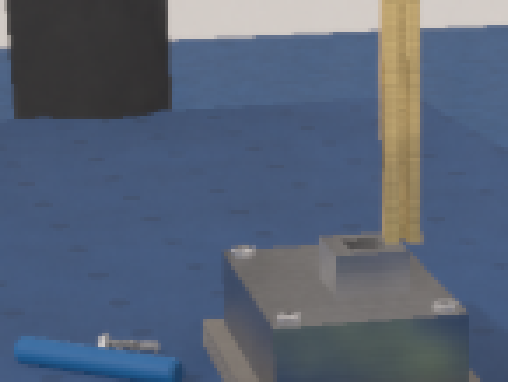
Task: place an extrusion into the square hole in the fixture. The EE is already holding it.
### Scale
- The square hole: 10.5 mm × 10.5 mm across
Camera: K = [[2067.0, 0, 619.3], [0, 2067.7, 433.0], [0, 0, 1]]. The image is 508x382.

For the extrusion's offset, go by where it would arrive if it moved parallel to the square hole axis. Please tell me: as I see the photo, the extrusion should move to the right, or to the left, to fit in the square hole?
To the left
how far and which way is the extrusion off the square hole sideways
11 mm right
